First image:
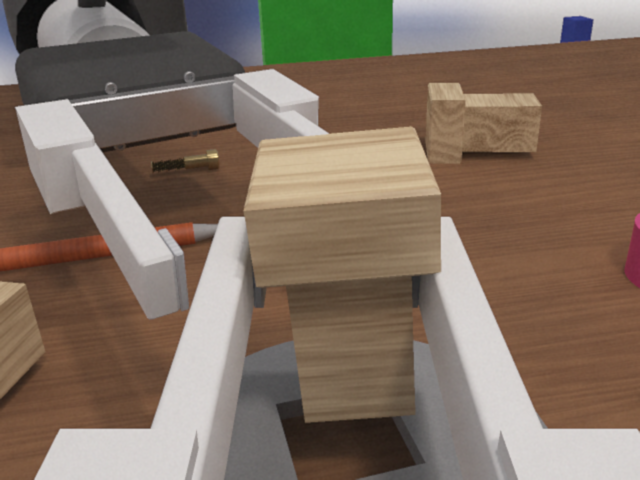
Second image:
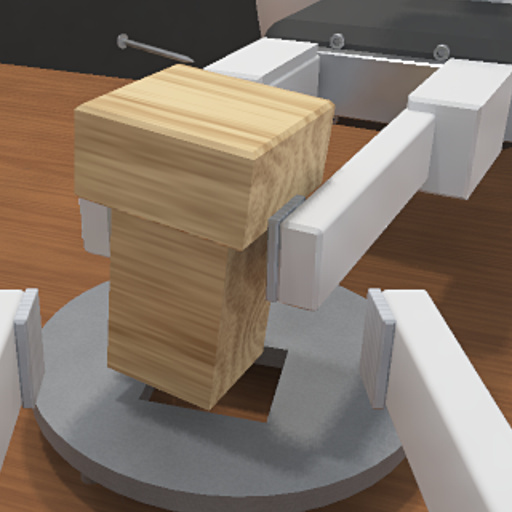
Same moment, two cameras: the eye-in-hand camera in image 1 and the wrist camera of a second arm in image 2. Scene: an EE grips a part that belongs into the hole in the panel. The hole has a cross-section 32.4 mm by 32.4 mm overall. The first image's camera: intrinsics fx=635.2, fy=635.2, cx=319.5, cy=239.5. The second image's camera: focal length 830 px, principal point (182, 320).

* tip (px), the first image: (357, 381)
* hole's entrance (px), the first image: (346, 431)
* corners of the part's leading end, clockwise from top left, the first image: (307, 352), (402, 345), (415, 414), (305, 422)
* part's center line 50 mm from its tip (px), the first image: (343, 221)
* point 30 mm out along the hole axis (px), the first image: (343, 341)
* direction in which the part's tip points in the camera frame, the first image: [0.09, 0.87, 0.48]
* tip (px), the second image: (186, 359)
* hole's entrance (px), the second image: (216, 373)
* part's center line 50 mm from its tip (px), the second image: (204, 172)
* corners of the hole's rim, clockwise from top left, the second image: (174, 331), (288, 350), (266, 423), (138, 399)
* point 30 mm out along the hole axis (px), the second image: (221, 273)
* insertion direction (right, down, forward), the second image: [-0.01, 0.84, 0.54]
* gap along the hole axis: 9 mm
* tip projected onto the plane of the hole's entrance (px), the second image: (186, 388)
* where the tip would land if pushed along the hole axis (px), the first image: (357, 406)
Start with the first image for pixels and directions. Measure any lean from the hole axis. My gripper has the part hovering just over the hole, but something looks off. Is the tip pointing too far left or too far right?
Too far right.
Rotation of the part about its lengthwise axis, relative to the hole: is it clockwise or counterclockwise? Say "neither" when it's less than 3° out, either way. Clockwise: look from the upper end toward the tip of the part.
clockwise
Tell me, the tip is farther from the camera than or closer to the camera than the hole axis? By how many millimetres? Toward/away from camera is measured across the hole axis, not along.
farther, 10 mm
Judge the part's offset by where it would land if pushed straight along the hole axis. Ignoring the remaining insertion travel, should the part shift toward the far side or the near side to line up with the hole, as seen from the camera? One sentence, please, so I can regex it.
It should shift toward the near side.
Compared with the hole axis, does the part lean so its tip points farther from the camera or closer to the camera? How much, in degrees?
farther, 1.2°
